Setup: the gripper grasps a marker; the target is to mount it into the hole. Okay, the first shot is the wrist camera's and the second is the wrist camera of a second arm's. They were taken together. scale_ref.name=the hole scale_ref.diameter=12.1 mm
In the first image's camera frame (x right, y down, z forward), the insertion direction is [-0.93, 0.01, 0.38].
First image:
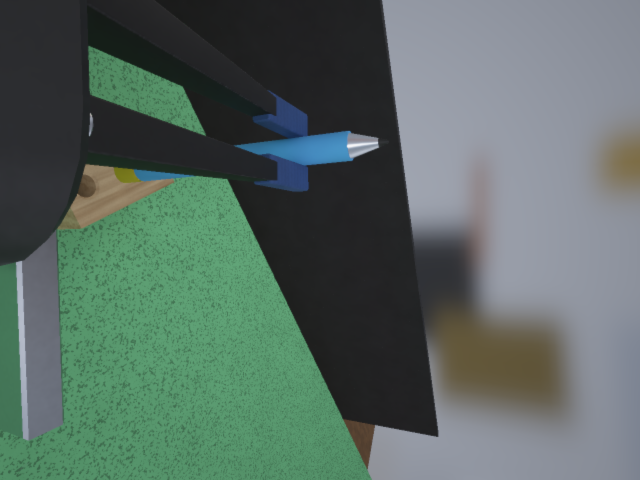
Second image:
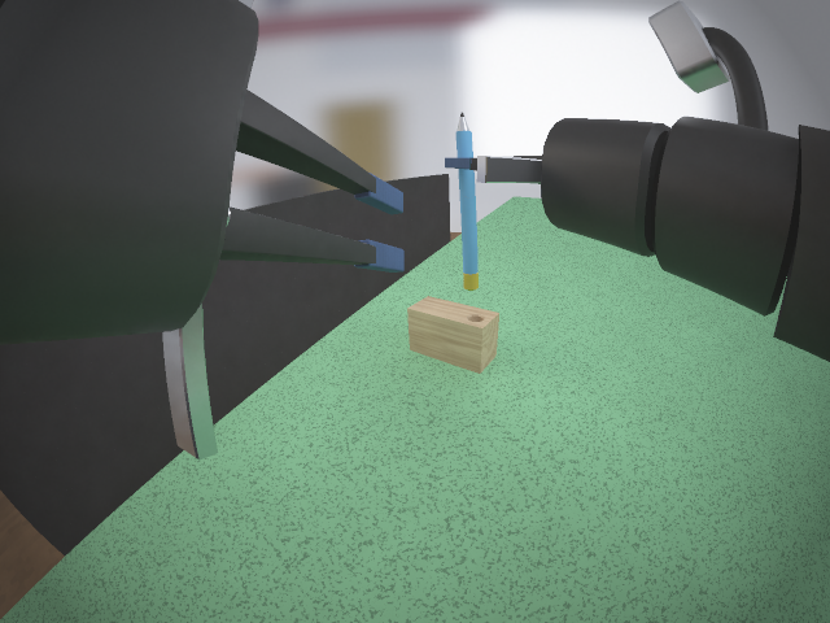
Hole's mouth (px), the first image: (86, 185)
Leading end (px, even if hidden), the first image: (122, 171)
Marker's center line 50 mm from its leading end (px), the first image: (206, 162)
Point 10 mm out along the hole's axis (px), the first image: (99, 184)
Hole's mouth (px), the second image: (475, 317)
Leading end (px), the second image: (471, 288)
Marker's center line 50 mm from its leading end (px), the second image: (469, 223)
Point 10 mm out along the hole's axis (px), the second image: (476, 306)
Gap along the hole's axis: 26.4 mm
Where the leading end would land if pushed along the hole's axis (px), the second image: (470, 319)
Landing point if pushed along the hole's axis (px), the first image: (86, 176)
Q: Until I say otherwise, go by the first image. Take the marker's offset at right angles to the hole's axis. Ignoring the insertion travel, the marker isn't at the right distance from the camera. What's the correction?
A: Bring it closer to the camera.
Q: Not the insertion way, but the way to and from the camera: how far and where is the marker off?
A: 1.4 mm too far from the camera
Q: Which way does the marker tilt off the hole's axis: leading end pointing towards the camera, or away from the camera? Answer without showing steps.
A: Towards
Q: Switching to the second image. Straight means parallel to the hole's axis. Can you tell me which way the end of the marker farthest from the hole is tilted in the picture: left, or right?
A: Left
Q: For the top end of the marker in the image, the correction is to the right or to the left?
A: right
